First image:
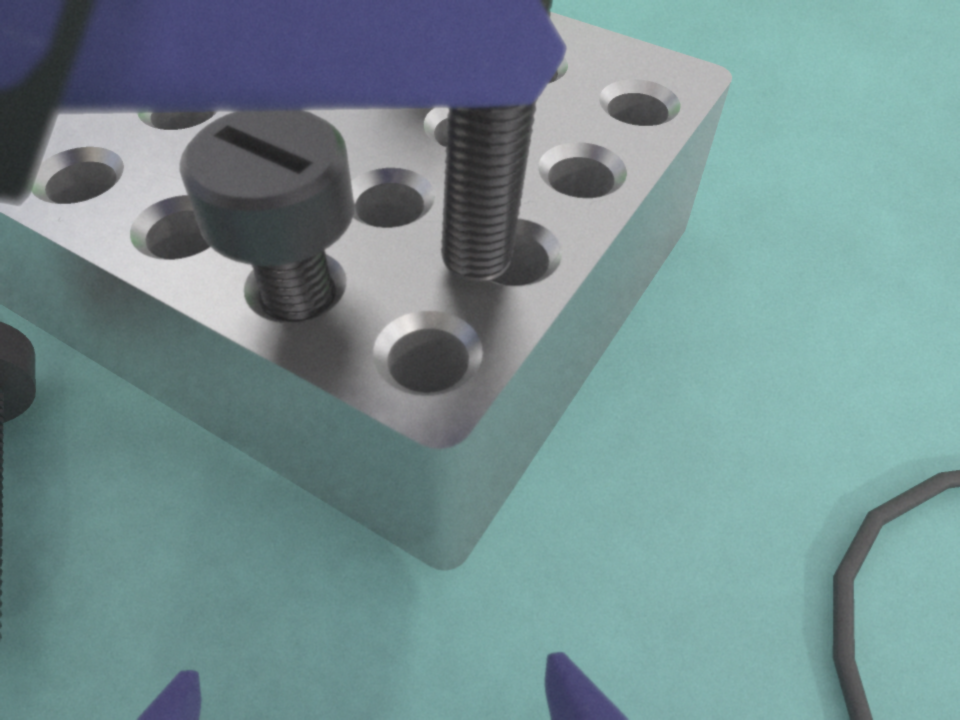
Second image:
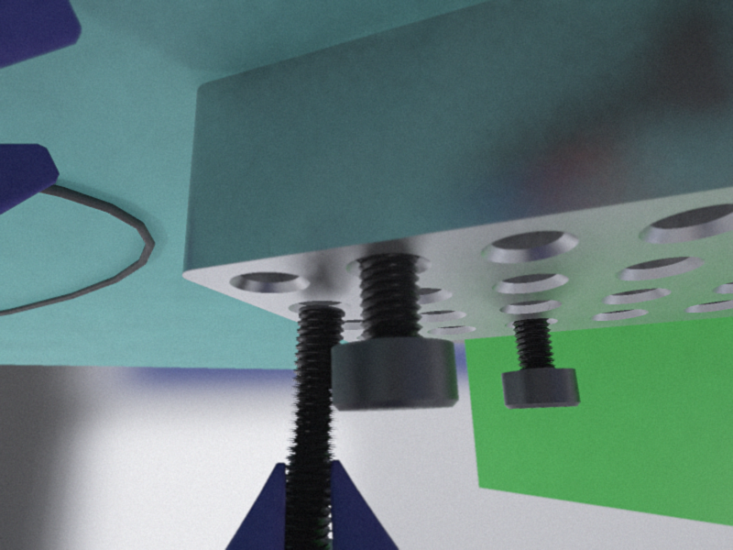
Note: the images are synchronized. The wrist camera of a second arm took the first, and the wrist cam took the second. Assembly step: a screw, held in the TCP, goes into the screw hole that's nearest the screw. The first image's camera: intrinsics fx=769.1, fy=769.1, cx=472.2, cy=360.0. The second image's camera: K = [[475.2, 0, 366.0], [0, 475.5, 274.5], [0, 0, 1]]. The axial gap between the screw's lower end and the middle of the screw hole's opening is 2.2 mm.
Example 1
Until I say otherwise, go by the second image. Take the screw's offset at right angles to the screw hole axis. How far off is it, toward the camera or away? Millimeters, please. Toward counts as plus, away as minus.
+7.4 mm
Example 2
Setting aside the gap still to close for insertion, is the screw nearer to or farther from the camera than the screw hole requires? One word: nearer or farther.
nearer
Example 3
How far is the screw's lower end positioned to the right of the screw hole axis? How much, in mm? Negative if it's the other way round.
0.5
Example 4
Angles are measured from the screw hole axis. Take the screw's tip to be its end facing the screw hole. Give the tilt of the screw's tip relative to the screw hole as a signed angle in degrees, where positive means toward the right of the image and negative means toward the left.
+5°
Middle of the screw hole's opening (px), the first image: (513,250)
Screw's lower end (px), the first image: (476,256)
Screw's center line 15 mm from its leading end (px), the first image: (483,190)
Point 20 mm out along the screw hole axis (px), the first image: (520,155)
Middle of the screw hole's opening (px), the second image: (320,308)
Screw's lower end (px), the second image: (322,310)
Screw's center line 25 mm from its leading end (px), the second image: (313,415)
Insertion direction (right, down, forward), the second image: [-0.04, -0.96, 0.29]
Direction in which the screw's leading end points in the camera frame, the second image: [0.05, -0.95, 0.29]
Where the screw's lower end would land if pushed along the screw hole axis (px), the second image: (322,301)
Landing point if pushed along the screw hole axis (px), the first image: (476,266)
